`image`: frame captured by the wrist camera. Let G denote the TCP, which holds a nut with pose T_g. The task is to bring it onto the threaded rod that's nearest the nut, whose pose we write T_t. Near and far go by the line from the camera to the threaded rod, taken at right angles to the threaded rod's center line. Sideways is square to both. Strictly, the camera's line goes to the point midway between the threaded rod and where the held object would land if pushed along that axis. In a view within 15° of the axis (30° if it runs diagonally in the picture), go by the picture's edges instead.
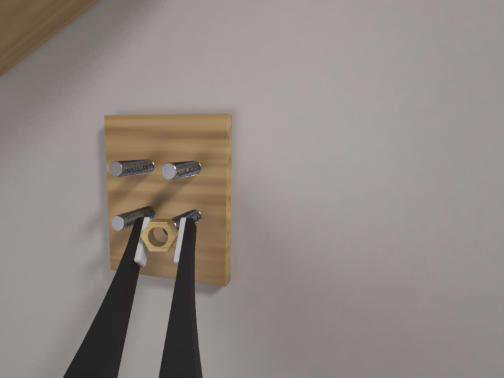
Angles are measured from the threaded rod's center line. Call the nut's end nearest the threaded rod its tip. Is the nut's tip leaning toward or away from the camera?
It's leaning away from the camera.
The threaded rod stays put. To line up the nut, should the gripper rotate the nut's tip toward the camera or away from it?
Rotate the tip 13° toward the camera.
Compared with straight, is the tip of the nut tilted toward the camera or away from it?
The tip is tilted 13° away from the camera.
